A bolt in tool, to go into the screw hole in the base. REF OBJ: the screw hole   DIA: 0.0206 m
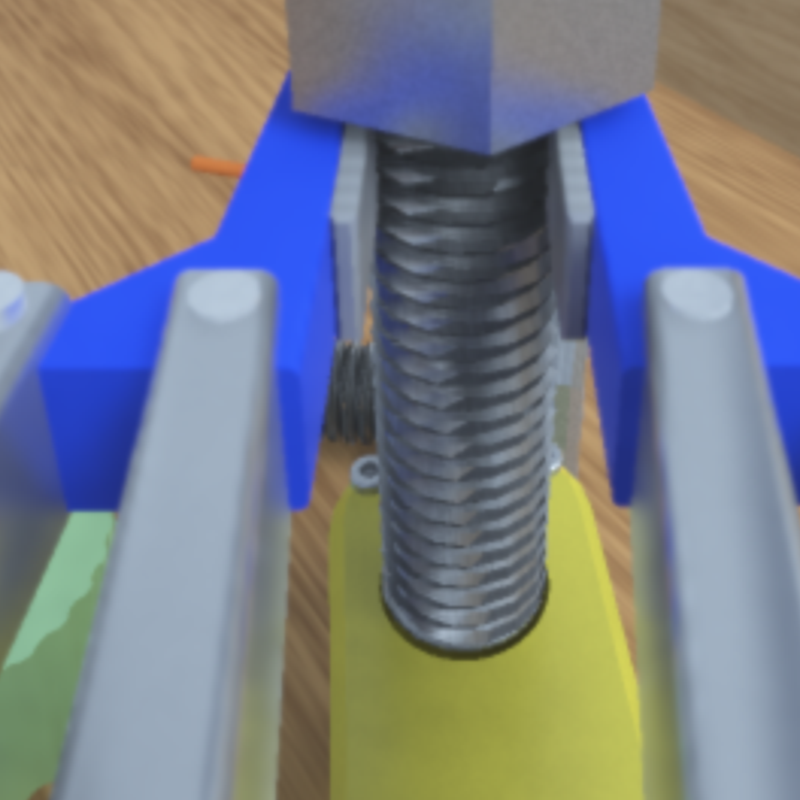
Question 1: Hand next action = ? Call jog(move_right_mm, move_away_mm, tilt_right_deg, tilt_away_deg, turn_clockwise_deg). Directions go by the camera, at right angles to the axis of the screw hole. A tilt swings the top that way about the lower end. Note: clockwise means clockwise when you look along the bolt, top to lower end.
jog(0.0, 0.0, 0, 0, 0)
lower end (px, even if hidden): (464, 580)
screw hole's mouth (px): (464, 581)
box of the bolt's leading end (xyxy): [389, 518, 539, 649]
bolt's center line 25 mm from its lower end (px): (465, 425)
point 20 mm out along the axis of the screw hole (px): (465, 459)
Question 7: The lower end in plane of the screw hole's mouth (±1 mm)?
yes
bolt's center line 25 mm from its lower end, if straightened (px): (465, 425)
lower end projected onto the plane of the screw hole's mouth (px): (464, 581)
